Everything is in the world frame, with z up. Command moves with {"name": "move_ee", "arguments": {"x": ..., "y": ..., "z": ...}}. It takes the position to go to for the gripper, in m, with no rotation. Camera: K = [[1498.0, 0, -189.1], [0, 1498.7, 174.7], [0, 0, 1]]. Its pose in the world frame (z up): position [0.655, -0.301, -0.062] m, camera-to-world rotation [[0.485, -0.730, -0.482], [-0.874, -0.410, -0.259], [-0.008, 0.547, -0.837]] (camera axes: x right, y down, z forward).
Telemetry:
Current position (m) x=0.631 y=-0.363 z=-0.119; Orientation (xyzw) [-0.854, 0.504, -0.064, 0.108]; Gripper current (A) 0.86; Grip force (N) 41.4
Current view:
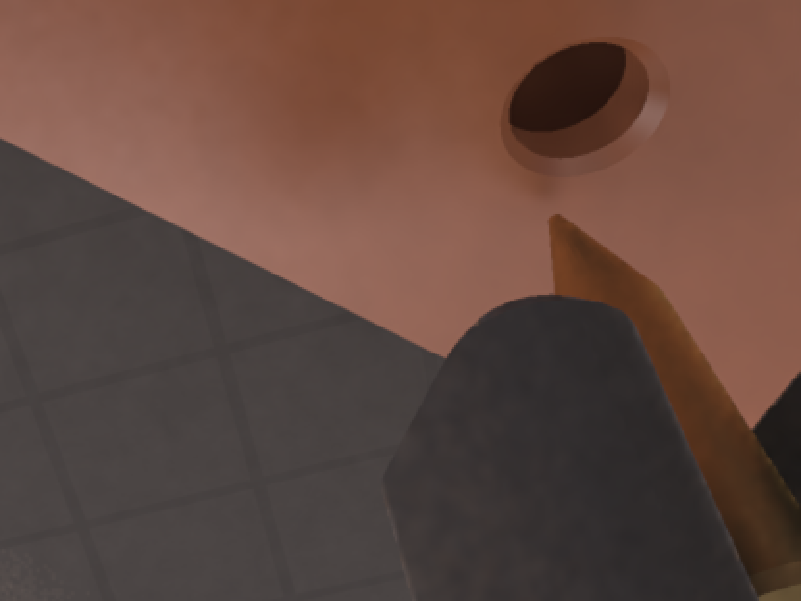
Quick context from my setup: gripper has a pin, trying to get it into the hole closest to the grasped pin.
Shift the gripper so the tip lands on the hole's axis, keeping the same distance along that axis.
{"name": "move_ee", "arguments": {"x": 0.637, "y": -0.360, "z": -0.119}}

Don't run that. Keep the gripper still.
{"name": "move_ee", "arguments": {"x": 0.631, "y": -0.363, "z": -0.119}}
